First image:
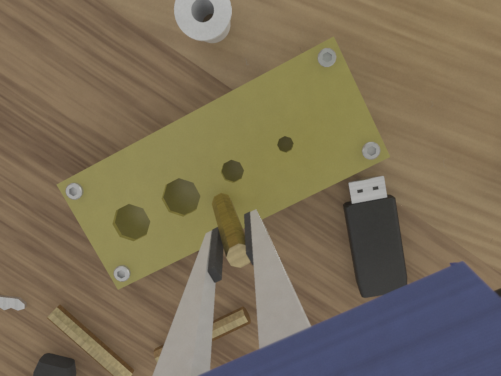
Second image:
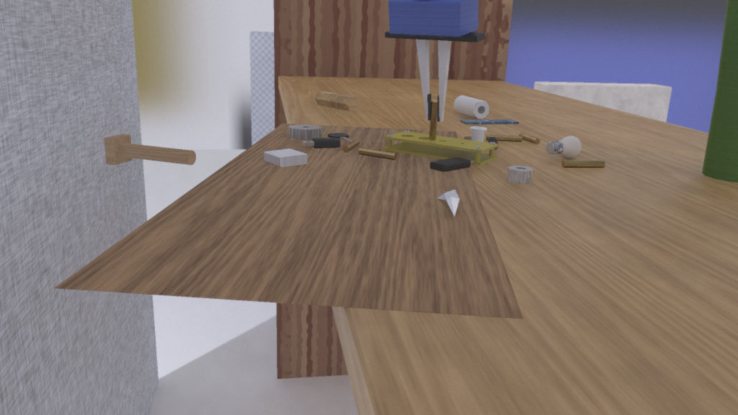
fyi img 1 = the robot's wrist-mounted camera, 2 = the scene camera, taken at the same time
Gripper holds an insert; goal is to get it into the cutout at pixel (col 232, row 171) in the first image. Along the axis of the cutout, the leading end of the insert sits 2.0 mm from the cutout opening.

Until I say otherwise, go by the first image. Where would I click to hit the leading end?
(221, 202)
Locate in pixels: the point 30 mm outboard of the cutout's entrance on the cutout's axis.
(224, 184)
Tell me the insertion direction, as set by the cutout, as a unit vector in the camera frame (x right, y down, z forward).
[0.05, -0.18, 0.98]
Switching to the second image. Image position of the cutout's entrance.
(442, 140)
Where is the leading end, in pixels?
(432, 139)
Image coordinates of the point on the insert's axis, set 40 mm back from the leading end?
(435, 104)
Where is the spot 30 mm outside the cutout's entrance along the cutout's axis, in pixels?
(444, 113)
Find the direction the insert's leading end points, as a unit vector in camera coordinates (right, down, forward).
[-0.02, 0.85, 0.52]
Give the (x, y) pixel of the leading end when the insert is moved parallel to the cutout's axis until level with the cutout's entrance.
(432, 140)
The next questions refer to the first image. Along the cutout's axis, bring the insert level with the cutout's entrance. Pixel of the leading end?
(222, 201)
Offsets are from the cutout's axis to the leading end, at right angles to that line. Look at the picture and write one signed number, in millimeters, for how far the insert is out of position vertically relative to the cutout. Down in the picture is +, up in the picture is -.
+11.7 mm
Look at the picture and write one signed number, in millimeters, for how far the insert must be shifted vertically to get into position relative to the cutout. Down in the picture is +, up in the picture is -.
-11.7 mm
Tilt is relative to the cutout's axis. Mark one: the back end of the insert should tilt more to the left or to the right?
left
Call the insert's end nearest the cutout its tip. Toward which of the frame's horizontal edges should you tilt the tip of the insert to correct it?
Toward the bottom edge
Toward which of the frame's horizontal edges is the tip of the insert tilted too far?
Toward the top edge
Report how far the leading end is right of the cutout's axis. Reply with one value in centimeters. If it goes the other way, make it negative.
-0.39
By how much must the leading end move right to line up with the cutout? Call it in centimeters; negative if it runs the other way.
0.39
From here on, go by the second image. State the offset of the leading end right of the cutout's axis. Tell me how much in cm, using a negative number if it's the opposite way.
-1.17
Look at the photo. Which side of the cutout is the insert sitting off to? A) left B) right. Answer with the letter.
A
